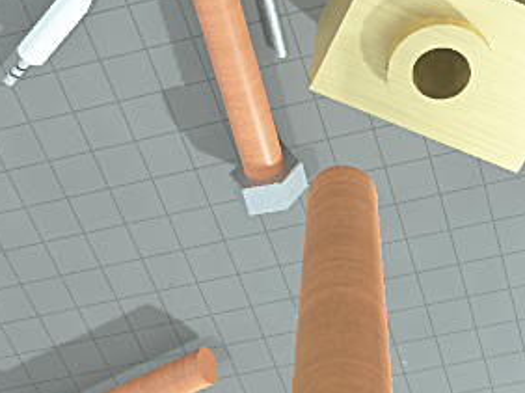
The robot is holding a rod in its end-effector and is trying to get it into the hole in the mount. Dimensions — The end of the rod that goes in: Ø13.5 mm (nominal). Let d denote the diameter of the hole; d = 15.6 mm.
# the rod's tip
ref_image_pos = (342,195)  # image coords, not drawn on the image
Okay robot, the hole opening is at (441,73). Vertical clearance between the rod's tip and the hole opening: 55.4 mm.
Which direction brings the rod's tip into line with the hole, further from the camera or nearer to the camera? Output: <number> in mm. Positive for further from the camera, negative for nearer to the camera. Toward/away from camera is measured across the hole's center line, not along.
+5.0
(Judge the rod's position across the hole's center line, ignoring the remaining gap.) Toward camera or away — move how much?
5.0 mm away from the camera.
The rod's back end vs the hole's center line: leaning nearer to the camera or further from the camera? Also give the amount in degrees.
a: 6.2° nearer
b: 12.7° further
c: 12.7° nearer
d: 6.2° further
a
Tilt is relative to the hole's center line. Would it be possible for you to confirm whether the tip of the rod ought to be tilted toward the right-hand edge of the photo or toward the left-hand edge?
It ought to be tilted toward the right-hand edge.
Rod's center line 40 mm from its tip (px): (342,338)
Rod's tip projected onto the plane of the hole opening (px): (346,65)
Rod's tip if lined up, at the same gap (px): (469,206)
